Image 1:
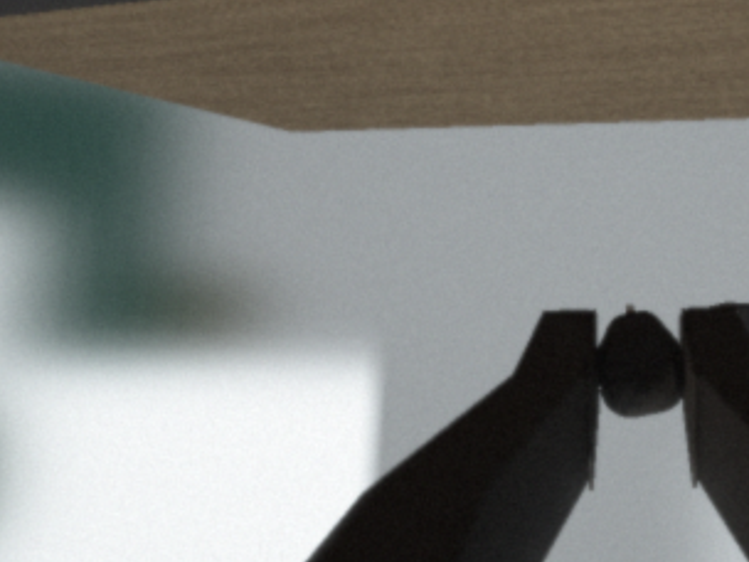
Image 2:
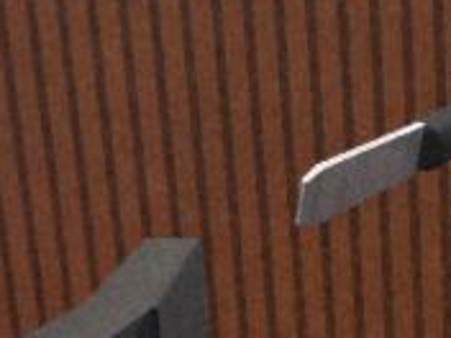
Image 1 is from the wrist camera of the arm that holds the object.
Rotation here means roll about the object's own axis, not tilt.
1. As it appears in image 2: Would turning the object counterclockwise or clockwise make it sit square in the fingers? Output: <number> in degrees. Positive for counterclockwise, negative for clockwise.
10

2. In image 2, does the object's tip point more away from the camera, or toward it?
Toward
